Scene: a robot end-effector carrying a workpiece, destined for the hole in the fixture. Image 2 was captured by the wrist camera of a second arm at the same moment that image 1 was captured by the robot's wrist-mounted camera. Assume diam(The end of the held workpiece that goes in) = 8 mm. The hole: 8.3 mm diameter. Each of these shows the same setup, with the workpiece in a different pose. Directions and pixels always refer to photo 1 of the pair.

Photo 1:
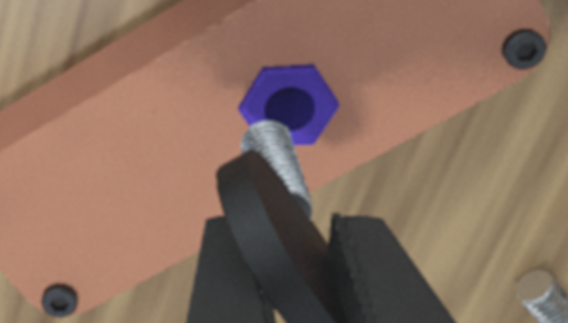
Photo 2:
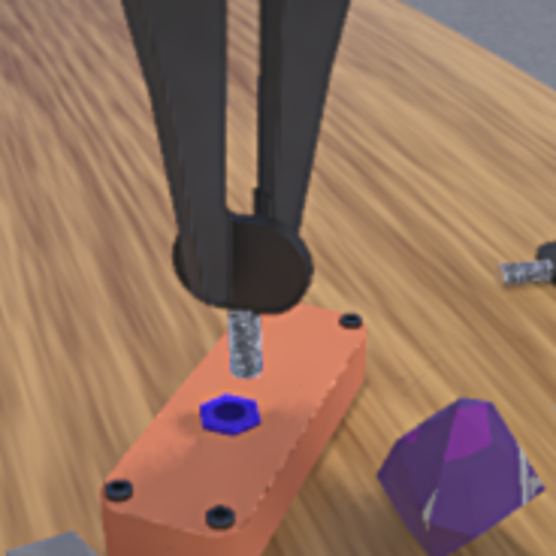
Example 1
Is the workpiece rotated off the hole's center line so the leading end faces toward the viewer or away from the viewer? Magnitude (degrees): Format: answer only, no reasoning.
Toward, 1.9°
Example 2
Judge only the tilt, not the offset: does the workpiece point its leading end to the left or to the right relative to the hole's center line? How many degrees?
Left, 0.9°
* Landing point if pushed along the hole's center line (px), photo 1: [258, 110]

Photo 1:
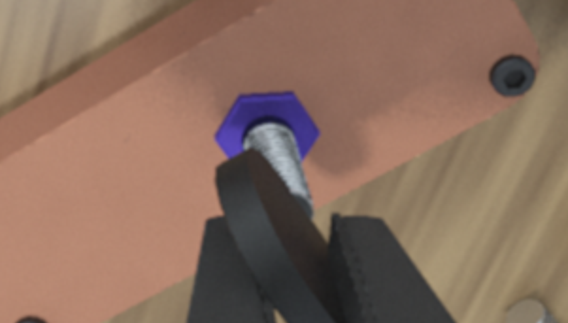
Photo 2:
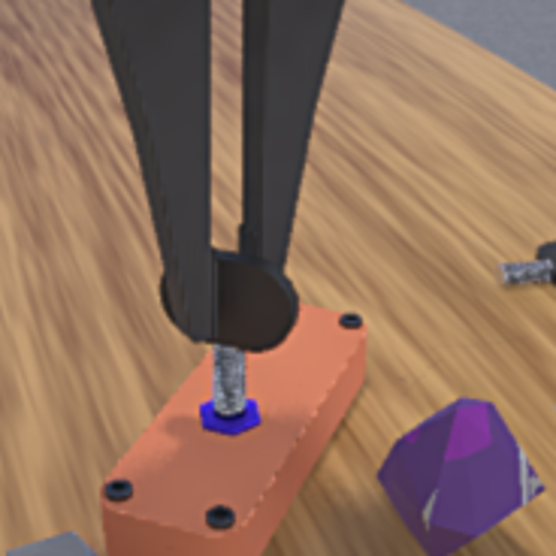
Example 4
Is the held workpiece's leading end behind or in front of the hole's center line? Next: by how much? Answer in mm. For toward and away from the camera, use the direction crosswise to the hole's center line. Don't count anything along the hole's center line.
0.0 mm
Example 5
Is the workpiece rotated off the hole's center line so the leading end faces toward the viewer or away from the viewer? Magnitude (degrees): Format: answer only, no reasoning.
0.0°
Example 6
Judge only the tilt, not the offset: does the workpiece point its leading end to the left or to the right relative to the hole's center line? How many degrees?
0.0°
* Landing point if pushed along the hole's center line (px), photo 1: [267, 138]
